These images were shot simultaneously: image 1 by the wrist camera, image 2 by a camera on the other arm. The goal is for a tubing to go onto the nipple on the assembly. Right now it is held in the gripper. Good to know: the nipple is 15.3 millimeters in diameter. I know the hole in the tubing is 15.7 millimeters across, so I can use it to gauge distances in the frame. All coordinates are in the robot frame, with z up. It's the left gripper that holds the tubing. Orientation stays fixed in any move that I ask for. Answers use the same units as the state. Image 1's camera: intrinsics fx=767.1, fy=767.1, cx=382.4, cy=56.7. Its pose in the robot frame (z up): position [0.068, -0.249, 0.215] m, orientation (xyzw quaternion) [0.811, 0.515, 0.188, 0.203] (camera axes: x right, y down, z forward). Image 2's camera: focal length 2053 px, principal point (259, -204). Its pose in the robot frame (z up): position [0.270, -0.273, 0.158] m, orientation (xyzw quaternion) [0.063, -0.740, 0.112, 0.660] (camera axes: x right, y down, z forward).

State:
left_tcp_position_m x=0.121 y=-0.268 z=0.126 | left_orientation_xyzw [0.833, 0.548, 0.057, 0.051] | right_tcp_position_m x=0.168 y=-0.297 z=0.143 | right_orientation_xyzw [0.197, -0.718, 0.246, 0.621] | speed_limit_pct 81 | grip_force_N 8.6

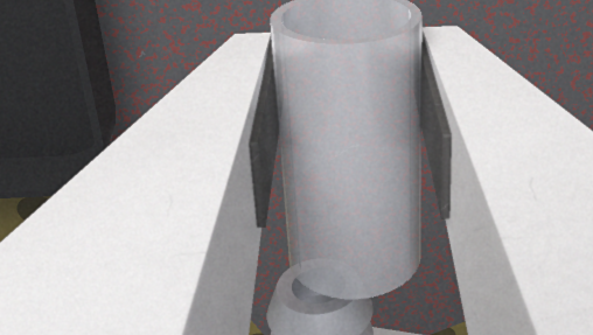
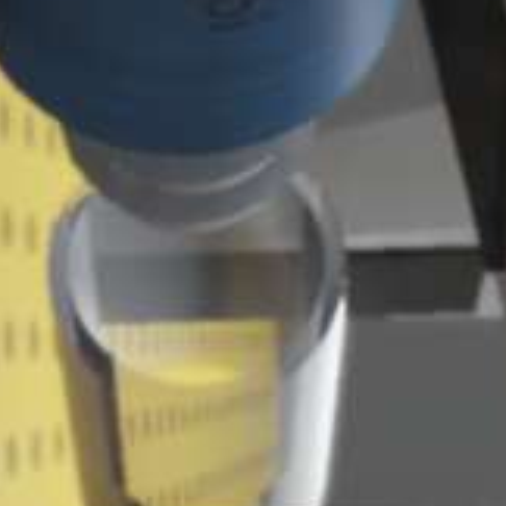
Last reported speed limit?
81%

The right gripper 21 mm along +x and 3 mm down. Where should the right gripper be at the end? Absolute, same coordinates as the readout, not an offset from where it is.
x=0.189 y=-0.297 z=0.140

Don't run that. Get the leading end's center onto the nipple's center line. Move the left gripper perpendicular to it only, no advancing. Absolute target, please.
x=0.119 y=-0.273 z=0.125
